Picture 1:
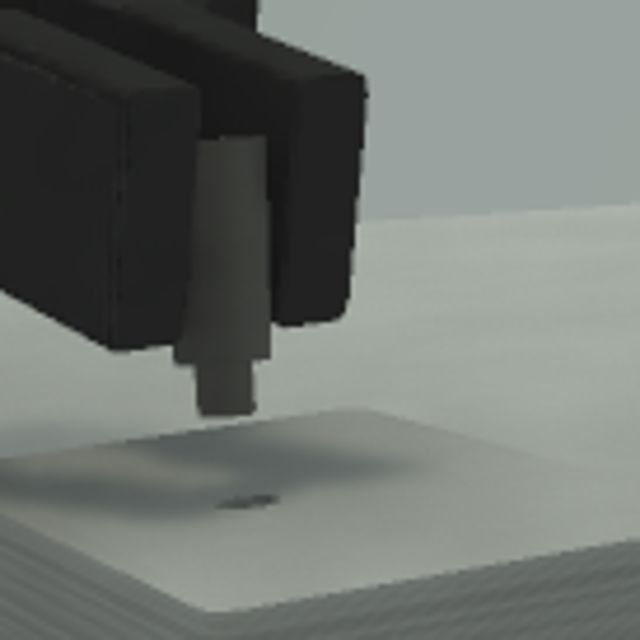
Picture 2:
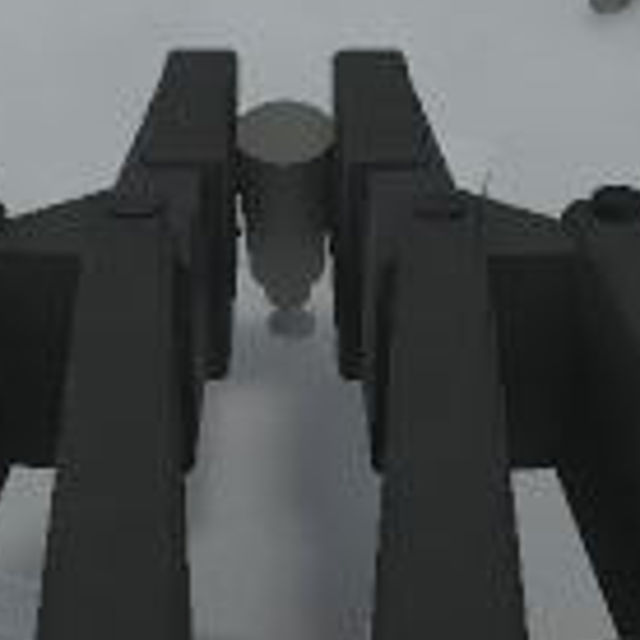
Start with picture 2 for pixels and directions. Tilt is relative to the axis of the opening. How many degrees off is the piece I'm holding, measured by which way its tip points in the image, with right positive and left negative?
2°
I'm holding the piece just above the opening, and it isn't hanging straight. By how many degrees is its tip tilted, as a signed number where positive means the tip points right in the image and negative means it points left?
2°
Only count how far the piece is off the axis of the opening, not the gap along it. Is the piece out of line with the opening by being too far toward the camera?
Yes
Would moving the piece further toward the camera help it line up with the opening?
No
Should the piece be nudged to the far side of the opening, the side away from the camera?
Yes
